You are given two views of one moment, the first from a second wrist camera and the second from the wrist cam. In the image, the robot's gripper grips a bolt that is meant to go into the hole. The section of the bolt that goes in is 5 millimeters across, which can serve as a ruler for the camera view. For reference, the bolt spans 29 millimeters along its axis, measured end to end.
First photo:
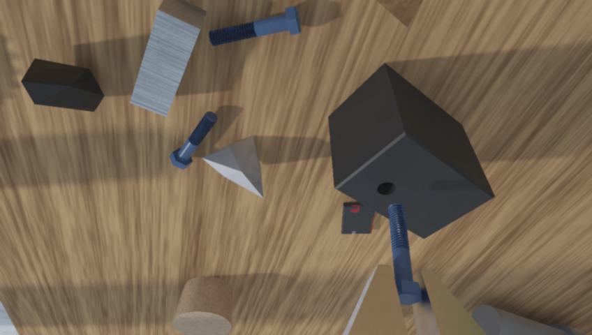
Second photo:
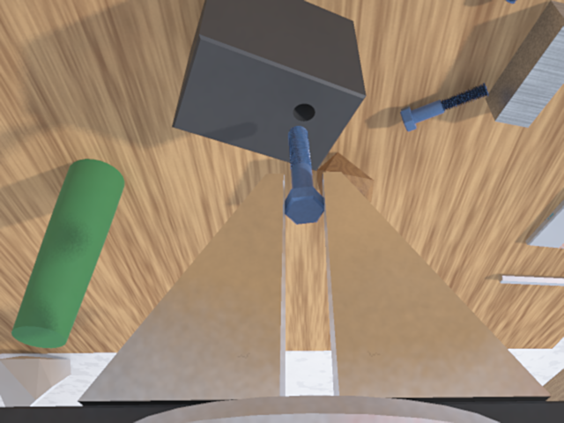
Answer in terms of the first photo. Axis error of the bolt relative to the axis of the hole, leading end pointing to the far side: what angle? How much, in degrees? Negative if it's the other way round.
-5
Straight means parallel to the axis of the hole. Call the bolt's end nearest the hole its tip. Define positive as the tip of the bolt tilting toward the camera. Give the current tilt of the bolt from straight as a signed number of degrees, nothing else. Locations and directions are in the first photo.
5
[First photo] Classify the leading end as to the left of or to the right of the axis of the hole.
right
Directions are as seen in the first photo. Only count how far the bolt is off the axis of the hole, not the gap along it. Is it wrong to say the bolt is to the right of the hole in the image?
No
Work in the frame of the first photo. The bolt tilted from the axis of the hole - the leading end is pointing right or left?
right
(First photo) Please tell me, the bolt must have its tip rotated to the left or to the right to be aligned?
To the left.
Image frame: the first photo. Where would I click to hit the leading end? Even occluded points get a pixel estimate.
[396, 207]
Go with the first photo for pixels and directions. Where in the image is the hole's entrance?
[386, 188]
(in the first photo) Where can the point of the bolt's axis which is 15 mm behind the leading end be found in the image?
[400, 252]
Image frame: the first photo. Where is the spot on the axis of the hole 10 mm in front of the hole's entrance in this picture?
[391, 213]
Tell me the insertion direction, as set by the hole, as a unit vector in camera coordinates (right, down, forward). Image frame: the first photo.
[0.00, -0.70, 0.72]
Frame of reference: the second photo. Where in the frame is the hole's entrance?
[304, 112]
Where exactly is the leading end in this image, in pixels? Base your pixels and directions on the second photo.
[297, 133]
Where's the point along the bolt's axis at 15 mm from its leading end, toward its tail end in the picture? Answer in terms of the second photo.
[301, 170]
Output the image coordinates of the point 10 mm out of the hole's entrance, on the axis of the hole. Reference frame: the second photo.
[304, 138]
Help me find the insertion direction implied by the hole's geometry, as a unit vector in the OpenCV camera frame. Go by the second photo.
[0.01, -0.77, 0.64]
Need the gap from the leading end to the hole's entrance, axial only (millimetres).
7.8
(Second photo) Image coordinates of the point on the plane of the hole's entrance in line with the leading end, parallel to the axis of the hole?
[297, 114]
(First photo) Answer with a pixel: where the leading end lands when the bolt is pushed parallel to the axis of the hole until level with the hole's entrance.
[392, 188]
